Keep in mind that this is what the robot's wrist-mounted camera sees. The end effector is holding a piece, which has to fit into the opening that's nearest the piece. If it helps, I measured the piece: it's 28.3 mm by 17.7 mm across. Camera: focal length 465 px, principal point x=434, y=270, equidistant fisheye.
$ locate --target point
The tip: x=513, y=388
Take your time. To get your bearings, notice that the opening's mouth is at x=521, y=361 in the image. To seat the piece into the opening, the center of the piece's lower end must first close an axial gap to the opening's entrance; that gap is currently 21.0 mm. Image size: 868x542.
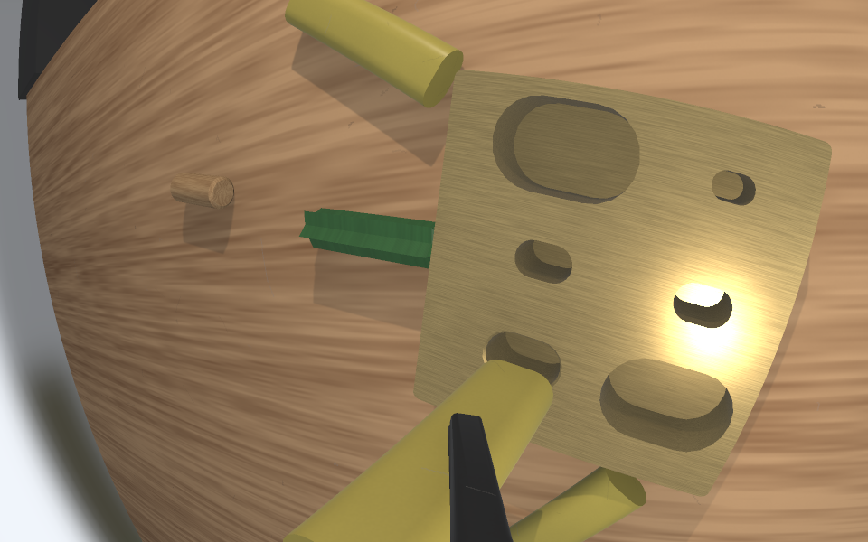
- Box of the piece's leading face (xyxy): [476, 359, 553, 416]
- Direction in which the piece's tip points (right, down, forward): [0.47, -0.19, 0.86]
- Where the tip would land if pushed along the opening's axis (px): x=531, y=364
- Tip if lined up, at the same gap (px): x=502, y=385
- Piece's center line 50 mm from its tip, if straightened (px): x=449, y=472
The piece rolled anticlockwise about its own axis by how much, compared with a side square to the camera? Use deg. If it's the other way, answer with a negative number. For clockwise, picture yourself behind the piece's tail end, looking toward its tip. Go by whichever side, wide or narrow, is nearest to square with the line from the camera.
21
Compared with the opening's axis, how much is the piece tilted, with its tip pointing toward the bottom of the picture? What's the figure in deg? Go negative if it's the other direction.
2
